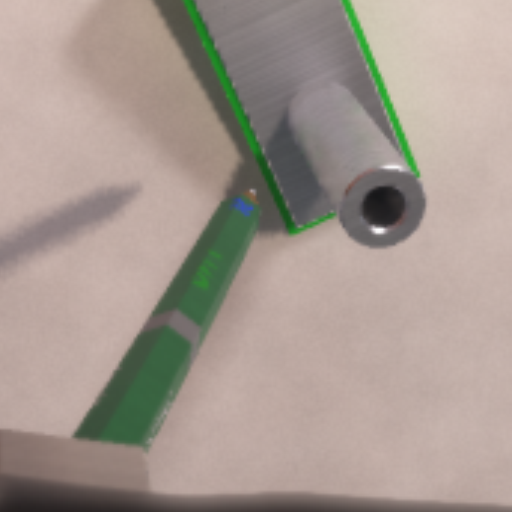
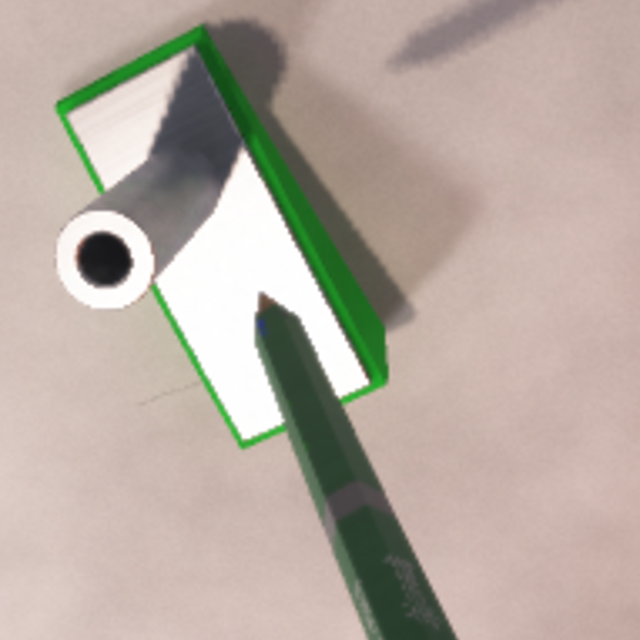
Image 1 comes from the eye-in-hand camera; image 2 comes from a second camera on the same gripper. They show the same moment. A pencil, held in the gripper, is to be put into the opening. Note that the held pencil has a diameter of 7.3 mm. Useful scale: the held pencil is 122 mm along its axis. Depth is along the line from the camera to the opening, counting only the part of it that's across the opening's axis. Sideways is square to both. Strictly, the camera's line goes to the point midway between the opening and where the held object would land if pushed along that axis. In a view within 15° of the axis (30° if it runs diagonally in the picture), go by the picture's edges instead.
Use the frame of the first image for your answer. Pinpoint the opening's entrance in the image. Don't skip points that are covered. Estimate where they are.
[384, 208]

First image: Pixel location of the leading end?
[252, 191]

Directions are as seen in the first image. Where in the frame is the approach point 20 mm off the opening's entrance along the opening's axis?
[416, 256]

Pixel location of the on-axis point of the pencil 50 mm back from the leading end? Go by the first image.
[194, 297]

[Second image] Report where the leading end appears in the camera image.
[261, 292]

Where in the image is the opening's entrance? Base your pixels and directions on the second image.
[103, 260]

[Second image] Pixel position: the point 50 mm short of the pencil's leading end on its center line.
[328, 451]

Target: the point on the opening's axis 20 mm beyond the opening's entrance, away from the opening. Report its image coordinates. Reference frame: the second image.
[63, 299]

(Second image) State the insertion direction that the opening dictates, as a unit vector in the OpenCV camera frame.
[0.00, -0.26, 0.97]

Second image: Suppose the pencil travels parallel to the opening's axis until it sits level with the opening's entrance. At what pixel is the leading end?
[263, 288]

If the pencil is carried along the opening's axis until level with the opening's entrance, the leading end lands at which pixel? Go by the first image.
[250, 187]

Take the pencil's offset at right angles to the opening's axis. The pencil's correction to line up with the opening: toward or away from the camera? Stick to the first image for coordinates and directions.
Away

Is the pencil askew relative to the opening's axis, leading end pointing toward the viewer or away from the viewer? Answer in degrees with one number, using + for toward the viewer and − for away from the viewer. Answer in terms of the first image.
-14

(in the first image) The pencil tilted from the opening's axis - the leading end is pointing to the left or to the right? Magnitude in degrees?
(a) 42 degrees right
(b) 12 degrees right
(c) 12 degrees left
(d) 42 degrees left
b

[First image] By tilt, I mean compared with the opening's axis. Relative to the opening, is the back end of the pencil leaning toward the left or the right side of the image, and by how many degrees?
Toward the left side, 12 degrees

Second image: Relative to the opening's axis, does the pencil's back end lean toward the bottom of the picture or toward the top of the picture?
down

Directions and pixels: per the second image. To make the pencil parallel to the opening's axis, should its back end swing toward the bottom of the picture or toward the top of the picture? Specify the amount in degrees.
up, 5 degrees
